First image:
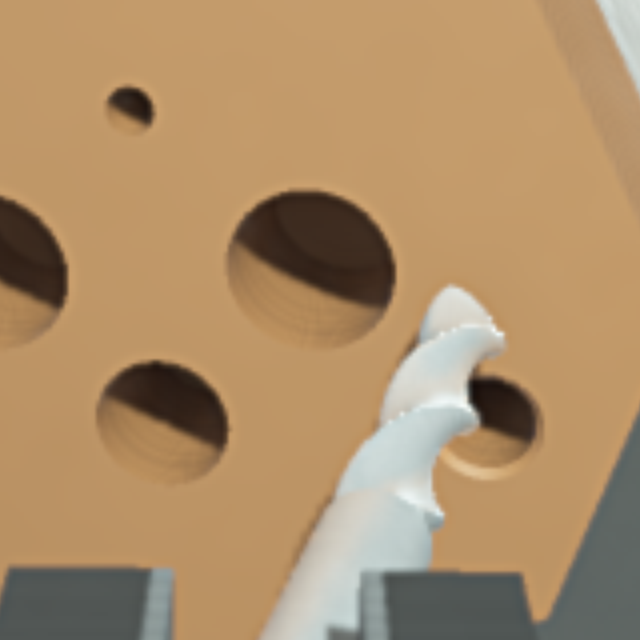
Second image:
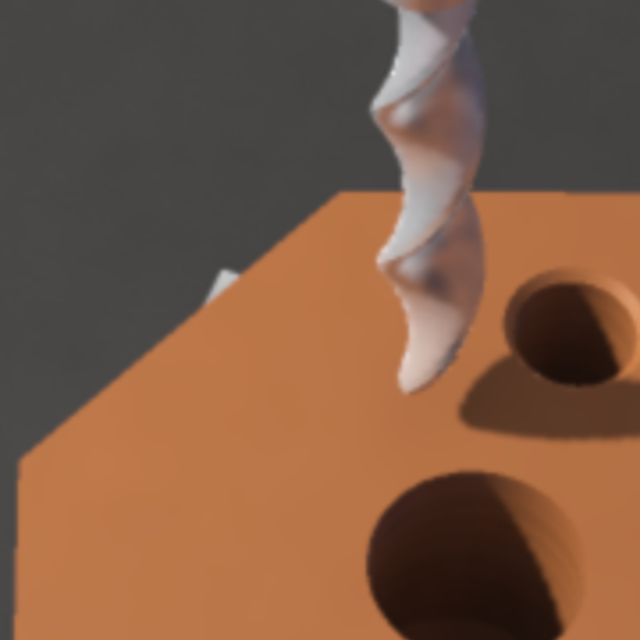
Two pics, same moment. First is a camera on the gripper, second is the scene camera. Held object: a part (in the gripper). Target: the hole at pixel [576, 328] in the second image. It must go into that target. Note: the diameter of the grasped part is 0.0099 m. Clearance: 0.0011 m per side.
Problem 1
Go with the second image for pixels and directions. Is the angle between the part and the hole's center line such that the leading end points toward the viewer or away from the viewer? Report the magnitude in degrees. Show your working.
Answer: Leading end at (432, 353)
50 mm back along its center line: (427, 53)
If it were straight, that would be at (473, 26)
The difference has a component of 31.9 px toward the viewer
At about 9.55 px/mm, that's 31.9 / 9.55 = 3.3 mm
Its back end leans asin(3.3 / 50) = 4° that way, so its leading end points away from the viewer
=> Away, 4 deg

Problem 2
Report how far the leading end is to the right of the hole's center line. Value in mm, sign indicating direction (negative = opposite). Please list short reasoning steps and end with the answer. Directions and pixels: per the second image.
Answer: Leading end at (432, 353), hole at (576, 328)
Gap along the axis ≈ 5.8 mm
Pushed straight in, it lands at (428, 386)
Its miss has a component of 137.4 px to the left
Scale that way ≈ 10.49 px/mm
Offset = 137.4 / 10.49 = 13.1 mm
=> -13.1

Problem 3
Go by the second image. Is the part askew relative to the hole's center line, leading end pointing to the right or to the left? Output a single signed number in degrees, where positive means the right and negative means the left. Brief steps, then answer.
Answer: Leading end at (432, 353)
50 mm back along its center line: (427, 53)
If it were straight, that would be at (473, 26)
The difference has a component of 40.5 px to the left
At about 12.1 px/mm, that's 40.5 / 12.1 = 3.3 mm
Its back end leans asin(3.3 / 50) = 4° that way, so its leading end points to the right
=> 4

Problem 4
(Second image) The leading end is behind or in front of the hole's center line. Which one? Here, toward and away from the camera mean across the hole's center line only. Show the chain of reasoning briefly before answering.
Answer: The second image: leading end at (432, 353), hole at (576, 328)
The first image: leading end at (470, 321), hole at (486, 426)
Let g be the gap along the axis, d the offset away from the second image's camera, and s the offset to the right in the second image
s ≈ -13.1 mm
In the second image it looks -4.8 mm out along the axis: 0.56 g + 0.83 d + 0.03 s = -4.8
In the first image it looks -4.4 mm across the axis (right is positive): 0.94 d - 0.33 s = -4.4
Solving: g = 5.9 mm, d = -9.3 mm
=> In front
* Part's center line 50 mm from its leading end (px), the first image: (399, 486)
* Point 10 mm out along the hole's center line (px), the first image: (477, 464)
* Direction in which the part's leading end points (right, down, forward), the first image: [0.17, -0.22, 0.96]
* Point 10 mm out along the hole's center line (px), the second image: (586, 269)
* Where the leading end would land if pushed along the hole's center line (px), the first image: (475, 303)
